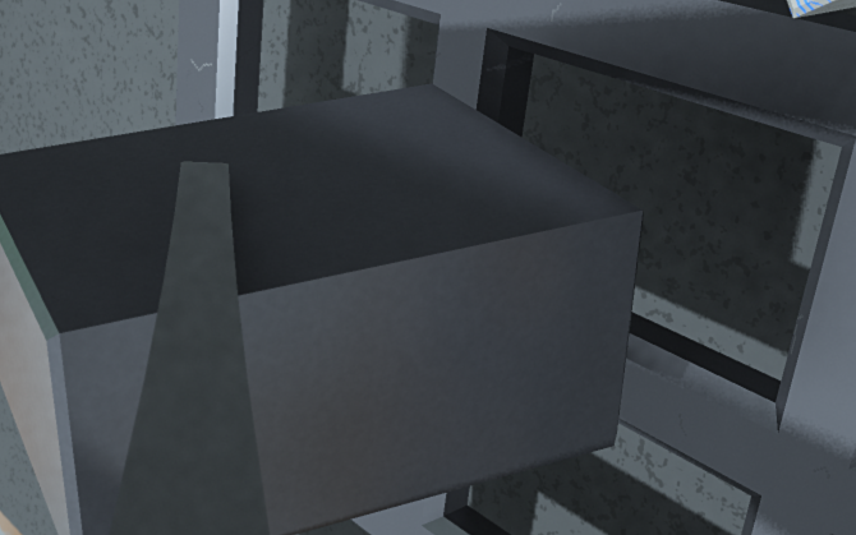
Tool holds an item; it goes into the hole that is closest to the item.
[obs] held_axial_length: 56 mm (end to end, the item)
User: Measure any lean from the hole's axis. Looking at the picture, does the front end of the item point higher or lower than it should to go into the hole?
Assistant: lower
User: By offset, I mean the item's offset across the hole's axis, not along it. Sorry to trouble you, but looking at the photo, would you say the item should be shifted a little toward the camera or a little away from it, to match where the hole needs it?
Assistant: toward
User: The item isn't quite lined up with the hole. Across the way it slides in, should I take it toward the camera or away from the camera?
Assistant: toward
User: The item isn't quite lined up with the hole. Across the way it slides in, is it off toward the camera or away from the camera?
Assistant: away
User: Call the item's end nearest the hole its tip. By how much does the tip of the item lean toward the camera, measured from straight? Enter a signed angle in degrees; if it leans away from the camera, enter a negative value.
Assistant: 17°
